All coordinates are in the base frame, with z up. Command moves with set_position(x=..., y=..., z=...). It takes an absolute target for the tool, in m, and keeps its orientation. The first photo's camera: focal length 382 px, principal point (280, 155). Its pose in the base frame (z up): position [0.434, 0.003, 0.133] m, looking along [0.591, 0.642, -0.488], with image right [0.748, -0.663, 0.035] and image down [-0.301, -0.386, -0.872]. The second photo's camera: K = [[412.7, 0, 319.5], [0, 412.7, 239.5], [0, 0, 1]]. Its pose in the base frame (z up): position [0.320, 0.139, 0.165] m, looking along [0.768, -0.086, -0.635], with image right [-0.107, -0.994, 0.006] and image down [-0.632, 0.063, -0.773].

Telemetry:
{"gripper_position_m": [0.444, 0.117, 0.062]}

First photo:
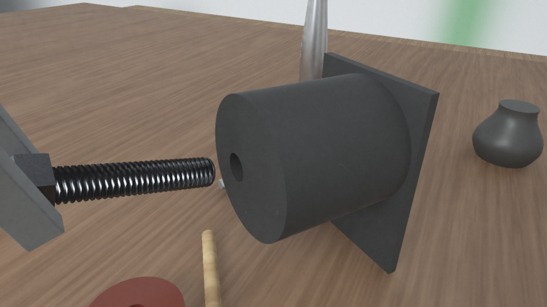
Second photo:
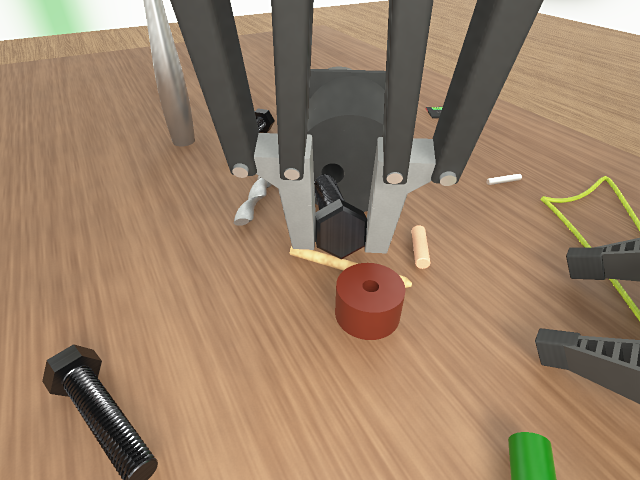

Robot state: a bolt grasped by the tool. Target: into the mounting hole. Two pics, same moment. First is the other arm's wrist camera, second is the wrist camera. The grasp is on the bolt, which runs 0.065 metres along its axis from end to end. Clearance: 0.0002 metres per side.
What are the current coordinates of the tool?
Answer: [0.444, 0.117, 0.062]

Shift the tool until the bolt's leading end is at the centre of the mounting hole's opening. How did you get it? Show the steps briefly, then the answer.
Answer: Now at [0.444, 0.117, 0.062]
Move by [0.010, -0.006, 0.001]
x: 0.444 + 0.010 = 0.454
y: 0.117 - 0.006 = 0.111
z: 0.062 + 0.001 = 0.063
=> set_position(x=0.454, y=0.111, z=0.063)
